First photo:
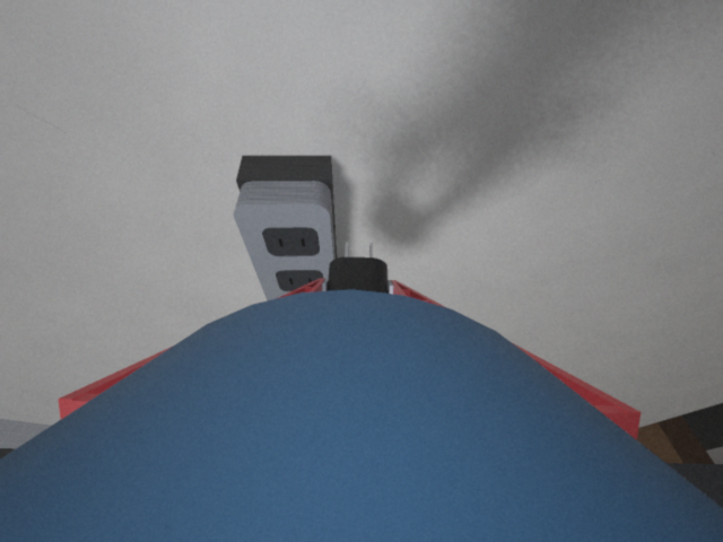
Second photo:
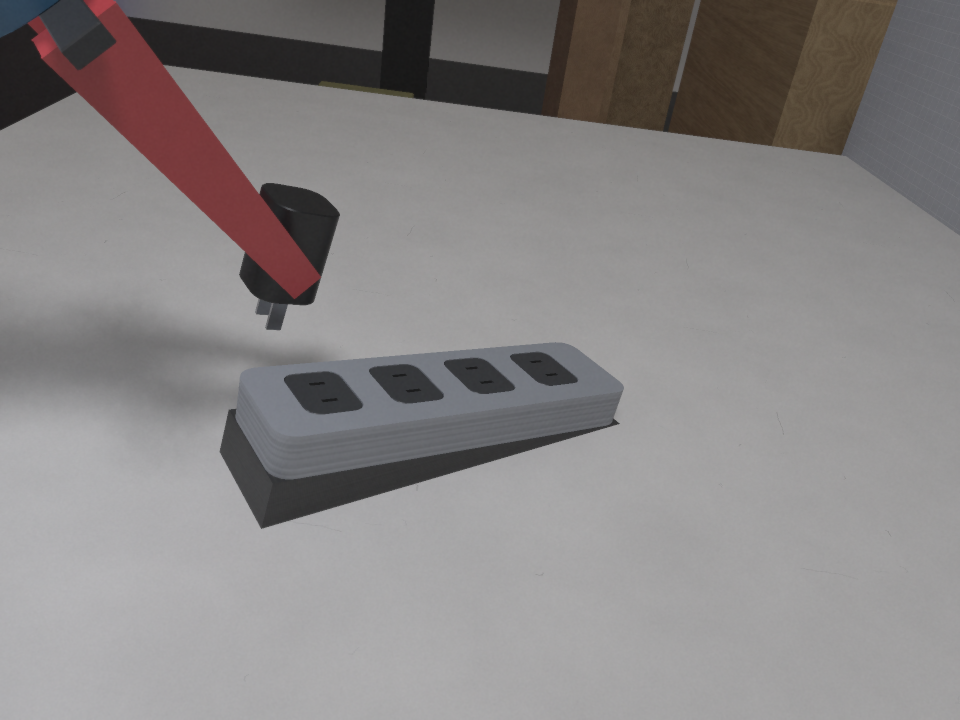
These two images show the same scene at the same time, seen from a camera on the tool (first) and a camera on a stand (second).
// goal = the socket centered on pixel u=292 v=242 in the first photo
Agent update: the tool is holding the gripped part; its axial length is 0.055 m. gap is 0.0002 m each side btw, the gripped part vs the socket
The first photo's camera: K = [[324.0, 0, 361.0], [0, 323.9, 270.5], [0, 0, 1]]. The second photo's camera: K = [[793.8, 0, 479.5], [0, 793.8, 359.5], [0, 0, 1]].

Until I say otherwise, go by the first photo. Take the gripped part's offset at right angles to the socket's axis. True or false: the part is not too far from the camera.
True
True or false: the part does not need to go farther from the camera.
False
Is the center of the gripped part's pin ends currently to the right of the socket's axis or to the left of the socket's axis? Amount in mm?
36.8 mm right
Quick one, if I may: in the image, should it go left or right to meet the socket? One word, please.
left
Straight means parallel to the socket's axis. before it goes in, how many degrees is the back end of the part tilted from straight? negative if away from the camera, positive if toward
-7°
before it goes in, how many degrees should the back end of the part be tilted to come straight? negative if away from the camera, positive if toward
+7°
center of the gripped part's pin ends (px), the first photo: (359, 245)
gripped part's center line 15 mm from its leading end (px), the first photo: (358, 269)
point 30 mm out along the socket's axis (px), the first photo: (286, 285)
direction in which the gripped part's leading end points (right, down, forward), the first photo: [0.02, -0.86, 0.51]
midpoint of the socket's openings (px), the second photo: (323, 391)
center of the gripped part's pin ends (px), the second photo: (267, 321)
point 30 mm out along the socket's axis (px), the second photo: (334, 324)
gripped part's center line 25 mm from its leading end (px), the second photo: (282, 268)
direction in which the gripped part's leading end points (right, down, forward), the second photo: [-0.35, 0.85, 0.40]
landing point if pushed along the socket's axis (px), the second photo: (264, 348)
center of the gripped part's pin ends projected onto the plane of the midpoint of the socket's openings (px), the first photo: (358, 228)
